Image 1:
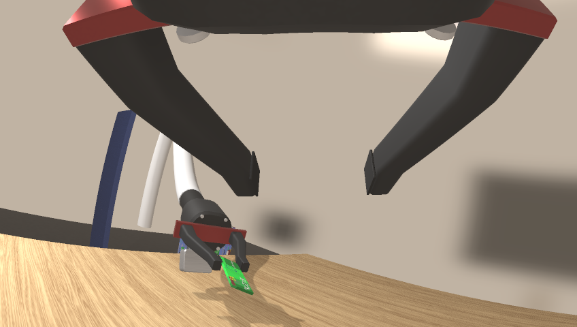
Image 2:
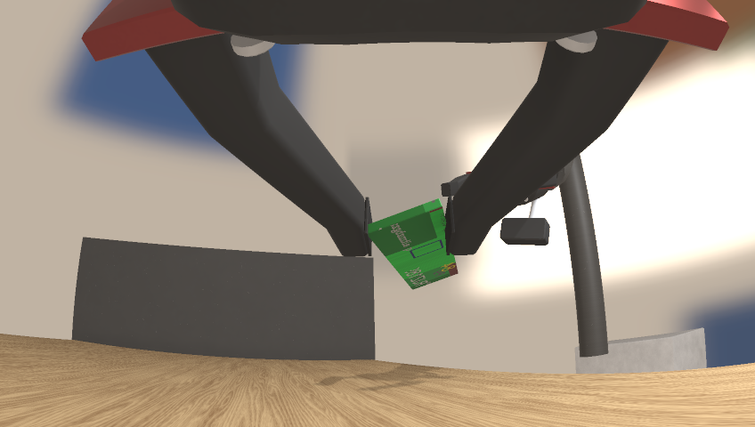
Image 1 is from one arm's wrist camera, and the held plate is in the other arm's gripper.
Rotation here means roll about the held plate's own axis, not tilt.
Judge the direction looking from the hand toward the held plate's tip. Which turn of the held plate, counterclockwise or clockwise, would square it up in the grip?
clockwise
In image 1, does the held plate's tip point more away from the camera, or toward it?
toward
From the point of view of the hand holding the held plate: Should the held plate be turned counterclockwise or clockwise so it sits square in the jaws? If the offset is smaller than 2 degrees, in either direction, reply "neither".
clockwise
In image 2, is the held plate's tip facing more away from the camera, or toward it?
away
